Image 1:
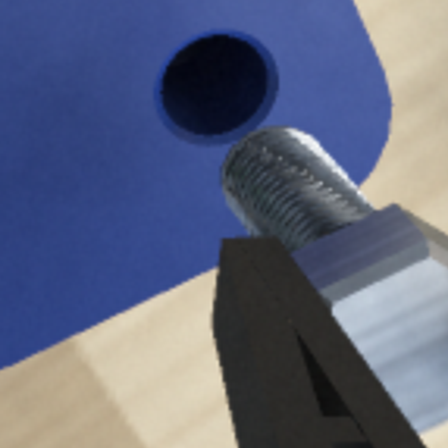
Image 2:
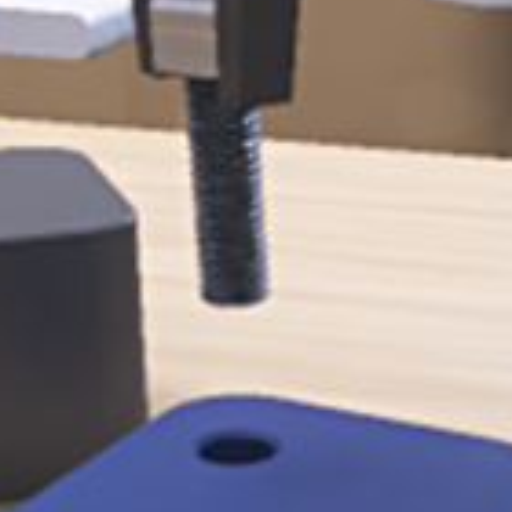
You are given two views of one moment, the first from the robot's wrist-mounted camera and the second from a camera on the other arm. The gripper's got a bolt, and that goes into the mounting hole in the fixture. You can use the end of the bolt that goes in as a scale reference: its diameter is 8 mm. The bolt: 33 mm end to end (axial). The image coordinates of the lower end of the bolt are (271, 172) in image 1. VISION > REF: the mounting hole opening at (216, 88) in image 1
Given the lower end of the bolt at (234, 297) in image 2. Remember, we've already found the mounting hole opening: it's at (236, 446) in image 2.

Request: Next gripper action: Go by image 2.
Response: It's lined up and straight, so slide it straight in.
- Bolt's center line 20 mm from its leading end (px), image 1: (350, 272)
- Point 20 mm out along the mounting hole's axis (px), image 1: (281, 179)
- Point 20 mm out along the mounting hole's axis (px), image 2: (230, 279)
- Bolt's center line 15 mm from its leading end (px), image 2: (225, 163)
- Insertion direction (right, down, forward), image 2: [-0.04, 0.91, 0.41]
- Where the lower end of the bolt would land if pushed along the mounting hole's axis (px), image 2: (240, 446)
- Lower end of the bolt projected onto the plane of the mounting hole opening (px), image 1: (213, 92)
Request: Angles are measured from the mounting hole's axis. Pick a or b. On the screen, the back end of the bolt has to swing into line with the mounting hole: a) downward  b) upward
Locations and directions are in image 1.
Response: a
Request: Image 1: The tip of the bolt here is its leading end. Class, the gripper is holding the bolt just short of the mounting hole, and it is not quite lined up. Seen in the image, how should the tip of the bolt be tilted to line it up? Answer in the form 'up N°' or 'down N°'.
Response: up 2°
